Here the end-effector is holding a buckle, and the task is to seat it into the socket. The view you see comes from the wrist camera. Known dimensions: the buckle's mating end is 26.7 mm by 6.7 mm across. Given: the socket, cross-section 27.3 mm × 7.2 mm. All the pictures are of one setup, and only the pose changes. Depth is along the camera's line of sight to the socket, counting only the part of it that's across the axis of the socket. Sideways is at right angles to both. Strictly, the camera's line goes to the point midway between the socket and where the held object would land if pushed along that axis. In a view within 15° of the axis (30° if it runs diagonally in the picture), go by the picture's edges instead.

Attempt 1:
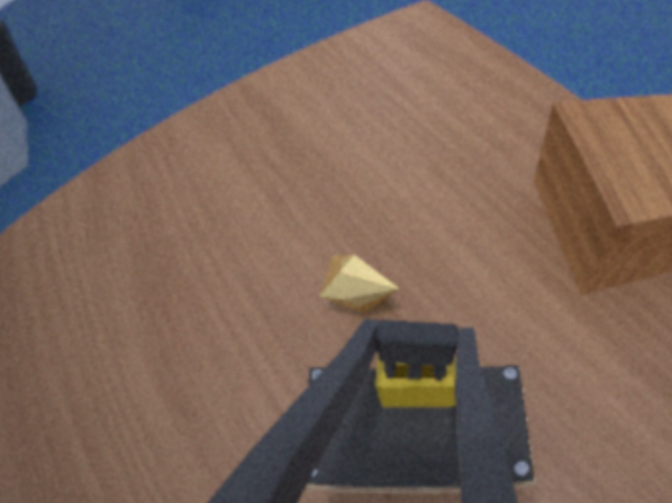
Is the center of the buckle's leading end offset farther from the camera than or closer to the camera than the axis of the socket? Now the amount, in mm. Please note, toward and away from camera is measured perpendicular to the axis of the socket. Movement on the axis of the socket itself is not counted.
closer, 2 mm

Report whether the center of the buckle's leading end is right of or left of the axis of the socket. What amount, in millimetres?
left, 1 mm

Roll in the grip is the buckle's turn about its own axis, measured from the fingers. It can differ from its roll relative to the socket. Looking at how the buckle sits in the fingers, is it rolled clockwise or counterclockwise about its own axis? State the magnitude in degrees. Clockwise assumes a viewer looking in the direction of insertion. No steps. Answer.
counterclockwise, 5 degrees

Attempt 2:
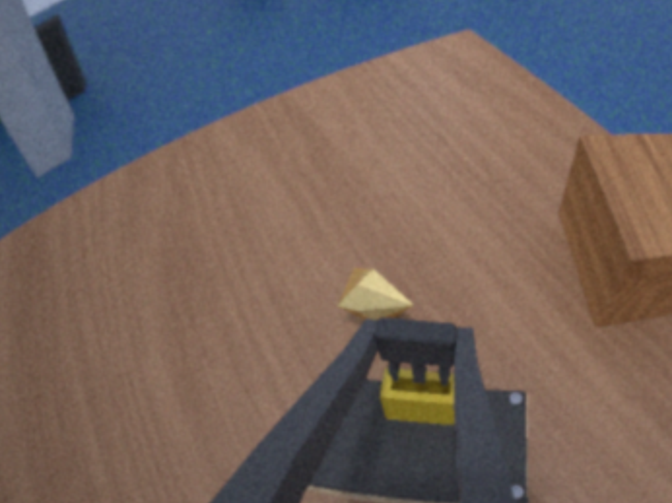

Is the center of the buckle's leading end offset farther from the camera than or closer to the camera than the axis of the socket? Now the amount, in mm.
0 mm

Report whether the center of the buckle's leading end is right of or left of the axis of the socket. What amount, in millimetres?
0 mm

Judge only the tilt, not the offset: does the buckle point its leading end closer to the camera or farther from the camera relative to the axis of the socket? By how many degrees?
0 degrees

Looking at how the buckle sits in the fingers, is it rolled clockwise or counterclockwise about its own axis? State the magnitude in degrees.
0 degrees

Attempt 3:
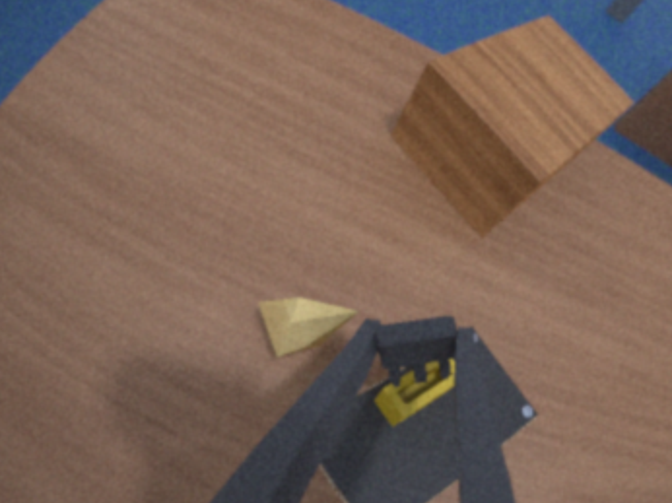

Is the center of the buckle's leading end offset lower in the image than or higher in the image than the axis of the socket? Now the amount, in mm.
higher, 1 mm

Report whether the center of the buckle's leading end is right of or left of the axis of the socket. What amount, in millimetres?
left, 4 mm

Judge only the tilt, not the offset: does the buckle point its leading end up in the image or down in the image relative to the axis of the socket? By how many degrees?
down, 11 degrees

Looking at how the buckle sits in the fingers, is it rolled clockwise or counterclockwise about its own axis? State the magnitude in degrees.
counterclockwise, 16 degrees

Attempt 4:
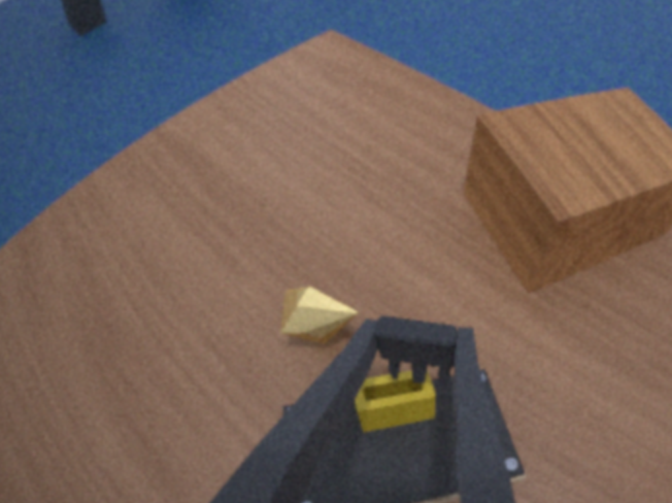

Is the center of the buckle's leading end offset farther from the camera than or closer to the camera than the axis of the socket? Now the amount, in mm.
farther, 1 mm

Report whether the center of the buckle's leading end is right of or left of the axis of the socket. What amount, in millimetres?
right, 12 mm

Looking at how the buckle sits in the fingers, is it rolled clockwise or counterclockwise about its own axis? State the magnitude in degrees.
clockwise, 4 degrees

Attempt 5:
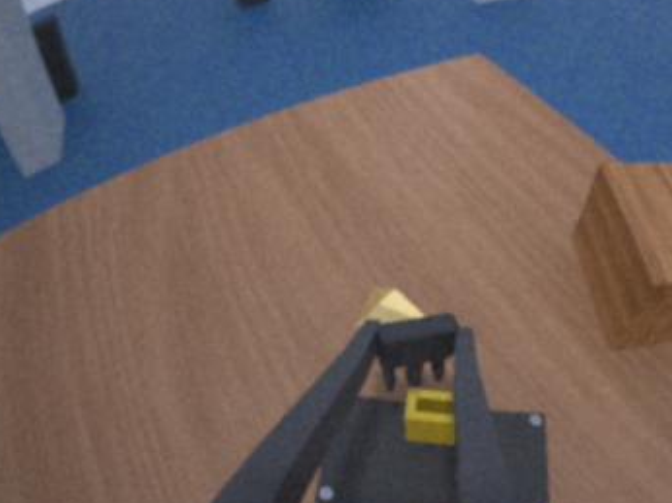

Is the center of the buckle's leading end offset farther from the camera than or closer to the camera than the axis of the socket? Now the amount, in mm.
farther, 5 mm

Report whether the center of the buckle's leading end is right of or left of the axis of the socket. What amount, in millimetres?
left, 15 mm

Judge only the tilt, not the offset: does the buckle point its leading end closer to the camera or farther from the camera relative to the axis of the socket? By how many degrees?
closer, 3 degrees

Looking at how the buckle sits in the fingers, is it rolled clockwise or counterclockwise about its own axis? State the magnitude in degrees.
counterclockwise, 23 degrees

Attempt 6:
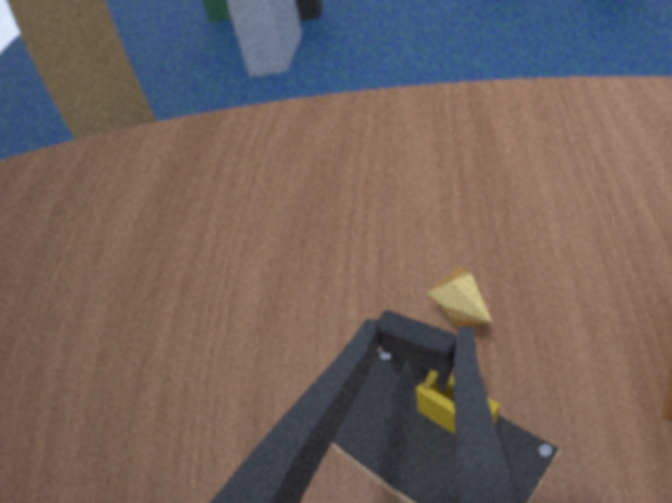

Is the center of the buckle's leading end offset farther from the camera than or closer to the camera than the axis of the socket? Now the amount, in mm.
farther, 5 mm

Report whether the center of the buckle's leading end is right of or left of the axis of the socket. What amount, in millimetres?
left, 16 mm

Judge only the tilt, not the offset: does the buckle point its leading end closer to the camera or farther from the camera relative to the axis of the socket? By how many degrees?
farther, 1 degree

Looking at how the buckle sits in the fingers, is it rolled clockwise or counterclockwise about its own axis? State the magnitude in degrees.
clockwise, 18 degrees

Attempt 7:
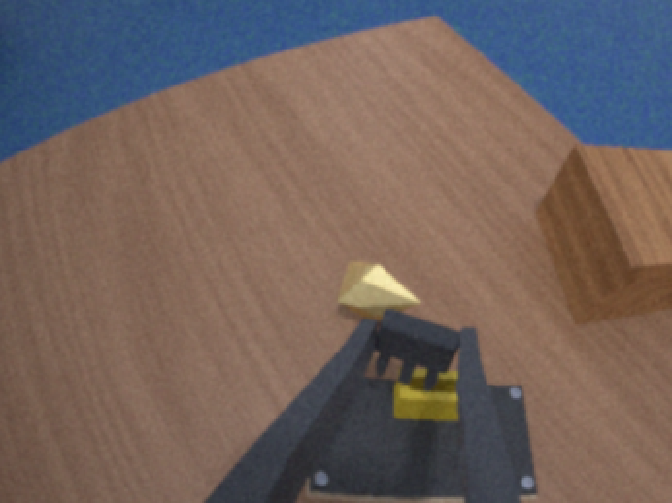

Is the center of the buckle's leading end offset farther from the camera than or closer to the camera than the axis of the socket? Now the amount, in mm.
closer, 7 mm

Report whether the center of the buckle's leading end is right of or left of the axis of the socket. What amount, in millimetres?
left, 15 mm

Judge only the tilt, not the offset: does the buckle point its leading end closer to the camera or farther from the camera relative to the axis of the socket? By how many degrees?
closer, 5 degrees

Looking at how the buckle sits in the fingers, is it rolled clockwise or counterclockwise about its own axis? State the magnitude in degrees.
clockwise, 7 degrees

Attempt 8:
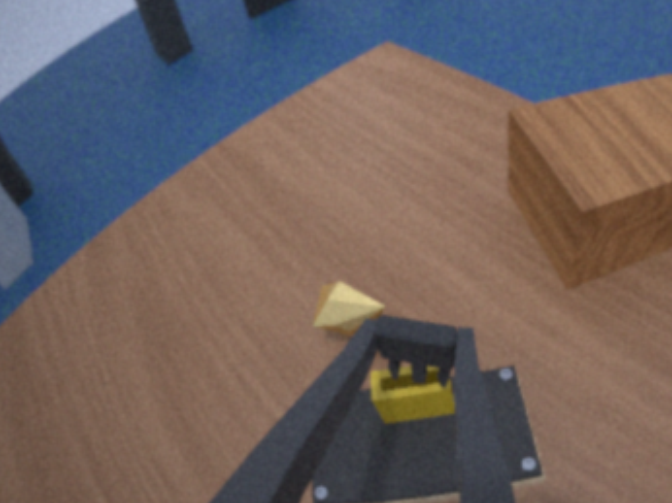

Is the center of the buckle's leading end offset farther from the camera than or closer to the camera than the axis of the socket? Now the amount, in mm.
closer, 4 mm

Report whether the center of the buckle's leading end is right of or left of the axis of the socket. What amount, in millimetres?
right, 5 mm

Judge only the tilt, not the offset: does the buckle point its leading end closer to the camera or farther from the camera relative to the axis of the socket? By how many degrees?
farther, 4 degrees

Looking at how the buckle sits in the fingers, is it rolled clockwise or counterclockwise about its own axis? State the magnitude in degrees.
clockwise, 5 degrees
